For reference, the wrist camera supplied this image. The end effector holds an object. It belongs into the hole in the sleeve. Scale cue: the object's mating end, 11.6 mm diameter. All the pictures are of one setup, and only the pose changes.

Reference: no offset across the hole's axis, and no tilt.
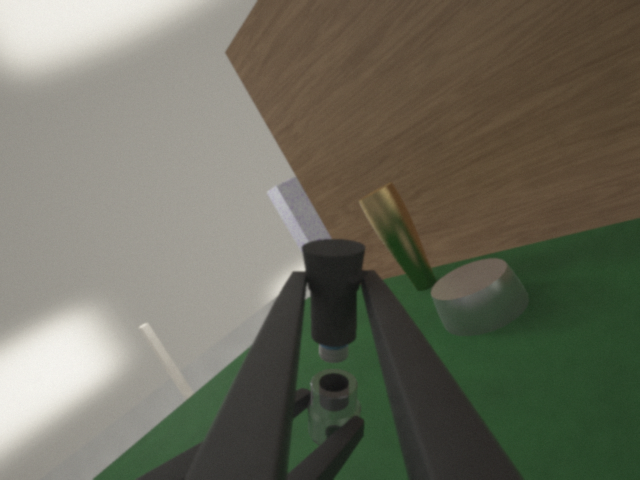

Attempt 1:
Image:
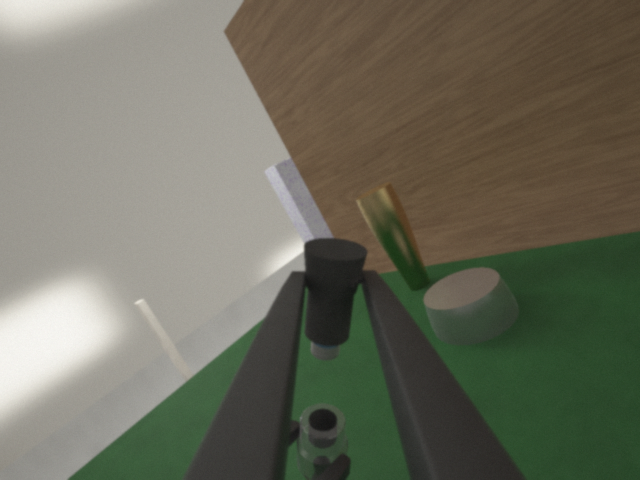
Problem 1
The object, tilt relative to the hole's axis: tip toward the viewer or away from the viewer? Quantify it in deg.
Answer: 0 deg
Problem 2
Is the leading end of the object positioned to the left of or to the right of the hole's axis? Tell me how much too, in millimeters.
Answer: 0.1 mm right
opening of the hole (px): (323, 419)

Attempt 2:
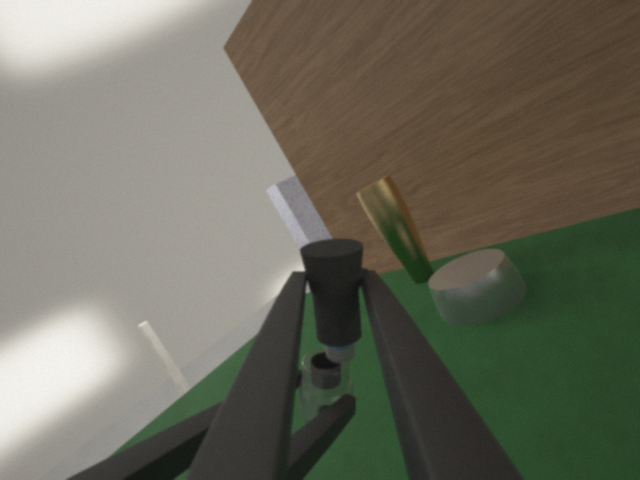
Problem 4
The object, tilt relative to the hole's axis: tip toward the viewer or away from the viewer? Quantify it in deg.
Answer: 0 deg
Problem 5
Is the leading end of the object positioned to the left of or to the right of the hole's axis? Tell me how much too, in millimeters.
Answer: 6.0 mm right
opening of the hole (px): (325, 360)

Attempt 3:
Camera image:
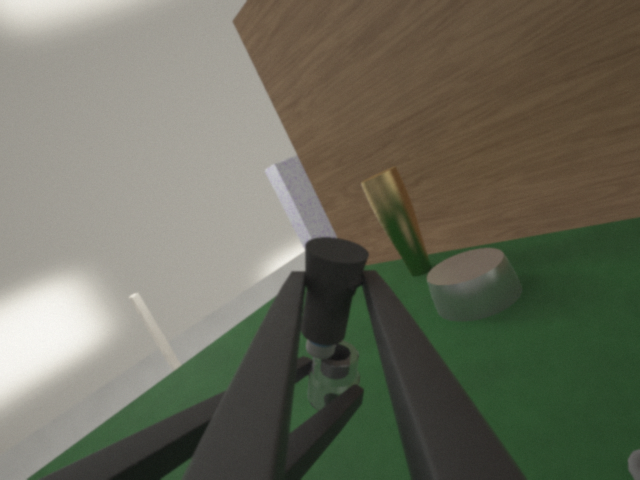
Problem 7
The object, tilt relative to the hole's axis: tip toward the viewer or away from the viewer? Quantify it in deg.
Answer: 3 deg away
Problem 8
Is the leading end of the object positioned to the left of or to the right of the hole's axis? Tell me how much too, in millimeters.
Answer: 6.7 mm left
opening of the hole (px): (336, 351)

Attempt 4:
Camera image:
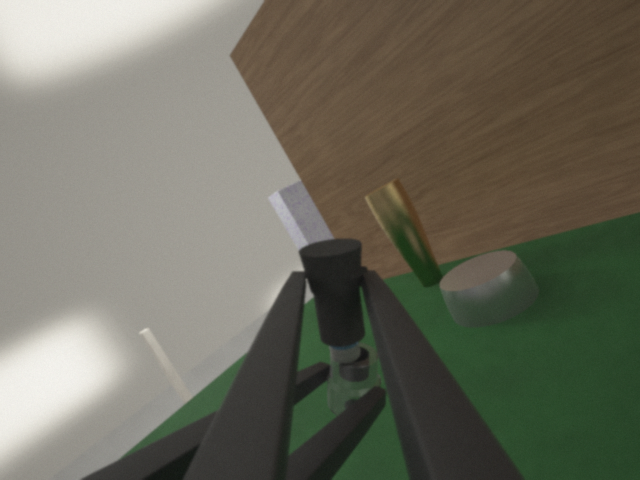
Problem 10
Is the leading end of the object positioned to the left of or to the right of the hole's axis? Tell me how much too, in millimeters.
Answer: 3.4 mm left
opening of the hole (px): (354, 353)
